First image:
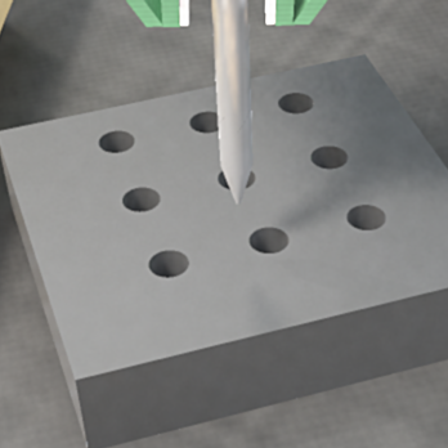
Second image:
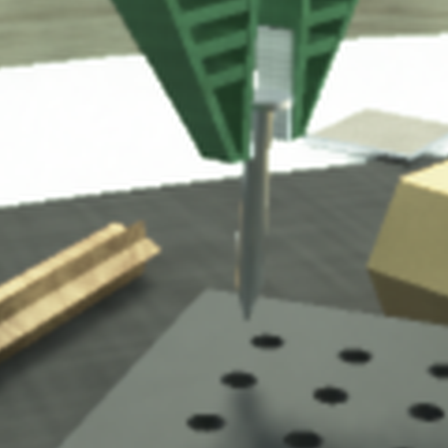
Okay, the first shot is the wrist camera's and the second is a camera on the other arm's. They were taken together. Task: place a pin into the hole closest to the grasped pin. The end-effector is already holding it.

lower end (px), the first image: [238, 202]
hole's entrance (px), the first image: [269, 240]
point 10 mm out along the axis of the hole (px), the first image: [269, 171]
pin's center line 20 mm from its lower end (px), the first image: [231, 40]
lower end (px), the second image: [246, 319]
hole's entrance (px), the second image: [238, 379]
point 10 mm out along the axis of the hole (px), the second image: [240, 309]
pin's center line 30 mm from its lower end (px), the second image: [260, 97]
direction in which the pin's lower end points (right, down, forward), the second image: [-0.04, 0.84, 0.54]
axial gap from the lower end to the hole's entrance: 7 mm
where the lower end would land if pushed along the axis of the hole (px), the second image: [245, 367]
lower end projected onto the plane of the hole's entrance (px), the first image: [239, 249]
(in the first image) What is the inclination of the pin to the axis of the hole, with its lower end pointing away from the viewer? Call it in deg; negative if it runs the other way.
-2
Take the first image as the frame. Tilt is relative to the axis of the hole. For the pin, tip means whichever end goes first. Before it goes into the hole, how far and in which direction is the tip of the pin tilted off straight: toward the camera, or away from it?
2° toward the camera
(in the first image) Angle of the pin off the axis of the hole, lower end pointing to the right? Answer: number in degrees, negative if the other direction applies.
1
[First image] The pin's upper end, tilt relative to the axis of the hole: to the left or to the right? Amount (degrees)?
left, 1°
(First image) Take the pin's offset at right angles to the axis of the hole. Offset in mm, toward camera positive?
2 mm
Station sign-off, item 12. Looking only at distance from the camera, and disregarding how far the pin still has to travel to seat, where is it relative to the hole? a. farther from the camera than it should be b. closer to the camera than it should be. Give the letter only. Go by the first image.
b
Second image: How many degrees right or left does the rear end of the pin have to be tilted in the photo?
2° left.
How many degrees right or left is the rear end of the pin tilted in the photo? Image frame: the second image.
2° right.
